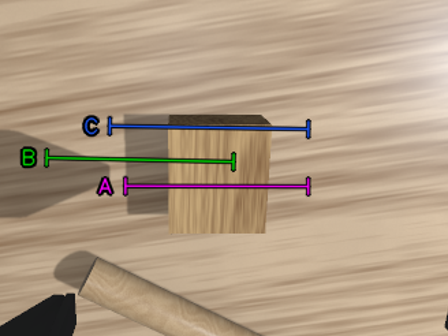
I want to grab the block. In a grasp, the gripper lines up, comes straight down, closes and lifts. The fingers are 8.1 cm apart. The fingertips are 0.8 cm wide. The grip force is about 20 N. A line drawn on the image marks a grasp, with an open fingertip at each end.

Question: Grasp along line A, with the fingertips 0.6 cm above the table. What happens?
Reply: It's held firmly, and lifts cleanly.
